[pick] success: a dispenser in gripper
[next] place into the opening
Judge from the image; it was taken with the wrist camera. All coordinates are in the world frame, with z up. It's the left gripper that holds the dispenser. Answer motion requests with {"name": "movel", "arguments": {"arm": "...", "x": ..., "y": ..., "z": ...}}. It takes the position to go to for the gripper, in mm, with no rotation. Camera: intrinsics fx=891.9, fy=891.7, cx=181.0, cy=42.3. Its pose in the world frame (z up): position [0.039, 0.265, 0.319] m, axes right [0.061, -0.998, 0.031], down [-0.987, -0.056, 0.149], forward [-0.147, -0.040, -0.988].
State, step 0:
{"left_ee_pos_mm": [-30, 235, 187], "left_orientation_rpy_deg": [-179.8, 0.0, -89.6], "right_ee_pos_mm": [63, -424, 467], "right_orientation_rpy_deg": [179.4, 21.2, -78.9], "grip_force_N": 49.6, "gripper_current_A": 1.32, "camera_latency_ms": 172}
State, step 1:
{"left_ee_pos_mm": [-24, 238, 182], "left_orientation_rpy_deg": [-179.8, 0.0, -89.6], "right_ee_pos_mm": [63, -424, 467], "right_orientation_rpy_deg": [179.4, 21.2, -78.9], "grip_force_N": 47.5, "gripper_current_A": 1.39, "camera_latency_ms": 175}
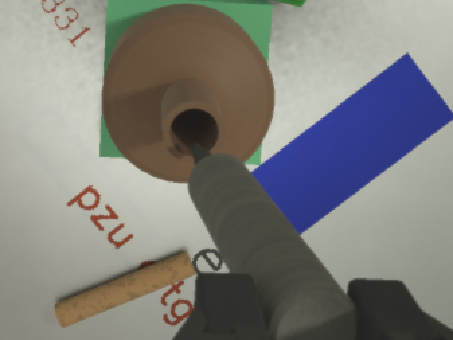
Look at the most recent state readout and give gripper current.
1.39 A
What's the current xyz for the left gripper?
[-24, 238, 182]
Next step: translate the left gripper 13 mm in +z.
{"name": "movel", "arguments": {"arm": "left", "x": -24, "y": 238, "z": 195}}
